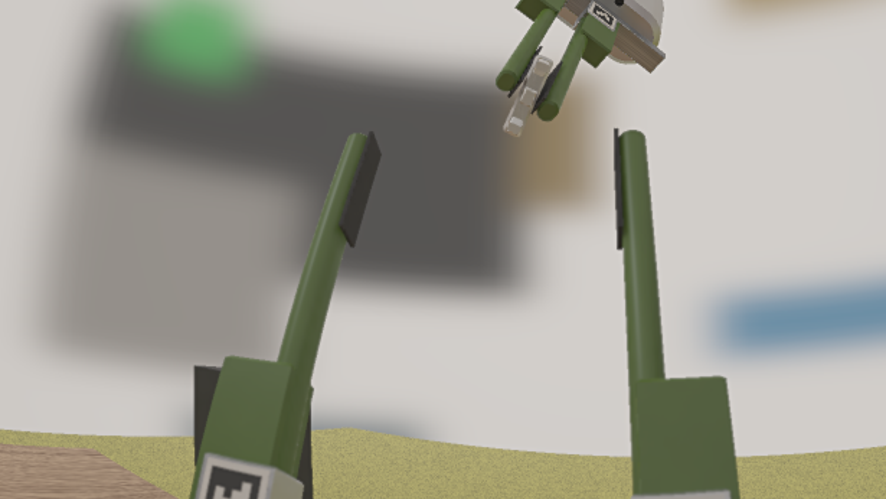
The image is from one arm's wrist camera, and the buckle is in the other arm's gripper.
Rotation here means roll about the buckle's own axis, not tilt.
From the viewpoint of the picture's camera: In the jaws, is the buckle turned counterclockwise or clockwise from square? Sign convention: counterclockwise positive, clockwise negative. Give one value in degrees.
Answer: +12
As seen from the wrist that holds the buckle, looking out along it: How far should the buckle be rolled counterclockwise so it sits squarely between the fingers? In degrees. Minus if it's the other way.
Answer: +12
